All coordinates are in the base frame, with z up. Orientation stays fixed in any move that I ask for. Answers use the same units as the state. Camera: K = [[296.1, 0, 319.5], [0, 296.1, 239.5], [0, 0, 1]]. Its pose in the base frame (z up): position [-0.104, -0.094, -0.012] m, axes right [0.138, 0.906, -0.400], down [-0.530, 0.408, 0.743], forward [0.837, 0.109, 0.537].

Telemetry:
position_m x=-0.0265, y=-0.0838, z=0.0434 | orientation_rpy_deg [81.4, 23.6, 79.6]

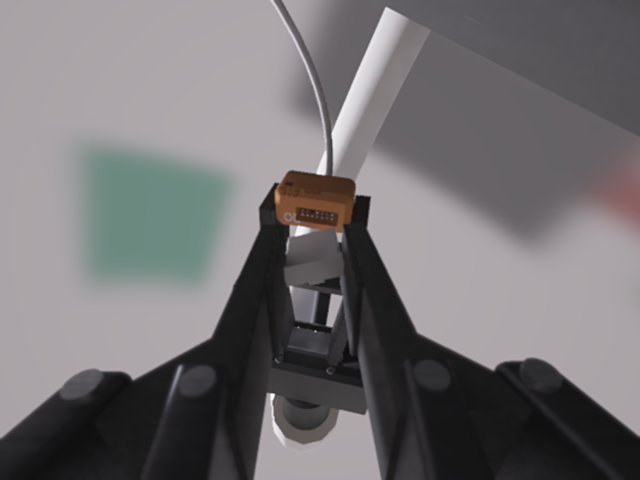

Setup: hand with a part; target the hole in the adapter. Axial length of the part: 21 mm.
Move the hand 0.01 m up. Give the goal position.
x=-0.0265, y=-0.0838, z=0.0534

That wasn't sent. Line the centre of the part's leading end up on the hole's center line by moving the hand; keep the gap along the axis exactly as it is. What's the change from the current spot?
x=0.0001, y=-0.0017, z=0.0006
